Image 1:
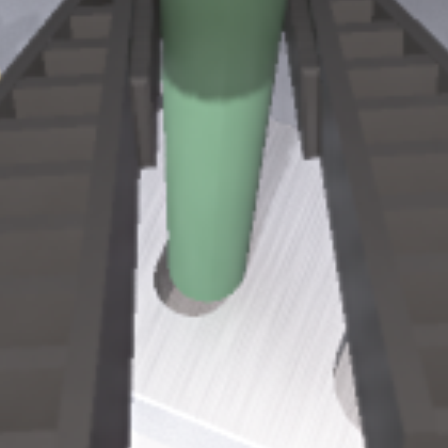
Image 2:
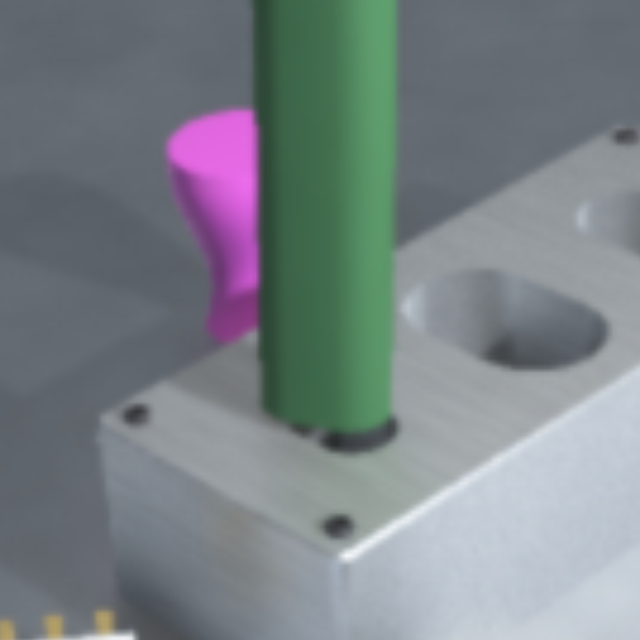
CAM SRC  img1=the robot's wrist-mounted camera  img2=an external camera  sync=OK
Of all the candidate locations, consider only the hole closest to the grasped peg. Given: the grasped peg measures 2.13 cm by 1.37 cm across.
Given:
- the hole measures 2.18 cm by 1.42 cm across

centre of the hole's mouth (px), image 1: [202, 257]
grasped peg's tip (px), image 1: [206, 242]
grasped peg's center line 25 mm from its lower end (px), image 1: [209, 192]
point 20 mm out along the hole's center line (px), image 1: [196, 216]
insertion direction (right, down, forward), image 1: [0.04, 0.48, 0.87]
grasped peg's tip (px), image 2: [325, 405]
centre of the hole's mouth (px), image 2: [336, 419]
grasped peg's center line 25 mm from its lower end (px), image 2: [325, 264]
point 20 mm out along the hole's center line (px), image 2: [330, 311]
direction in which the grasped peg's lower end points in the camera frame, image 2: [0.06, 0.85, 0.53]
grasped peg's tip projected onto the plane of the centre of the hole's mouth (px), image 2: [326, 414]
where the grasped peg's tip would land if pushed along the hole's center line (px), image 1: [206, 246]

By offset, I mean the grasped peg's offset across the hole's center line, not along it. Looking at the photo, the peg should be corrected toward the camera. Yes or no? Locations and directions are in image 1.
Yes

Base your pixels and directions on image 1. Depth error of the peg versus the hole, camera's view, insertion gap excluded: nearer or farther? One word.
farther

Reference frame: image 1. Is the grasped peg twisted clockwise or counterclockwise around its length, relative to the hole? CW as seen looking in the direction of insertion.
counterclockwise

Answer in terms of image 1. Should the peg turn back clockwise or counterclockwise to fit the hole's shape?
clockwise

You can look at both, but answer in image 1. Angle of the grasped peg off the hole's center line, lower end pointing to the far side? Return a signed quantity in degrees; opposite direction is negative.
2

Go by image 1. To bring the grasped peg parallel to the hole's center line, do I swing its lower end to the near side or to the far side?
near side

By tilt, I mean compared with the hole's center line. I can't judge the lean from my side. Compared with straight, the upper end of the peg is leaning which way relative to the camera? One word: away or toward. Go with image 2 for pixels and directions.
away

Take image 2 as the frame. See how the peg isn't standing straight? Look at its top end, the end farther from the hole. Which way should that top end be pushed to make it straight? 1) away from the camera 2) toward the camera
2
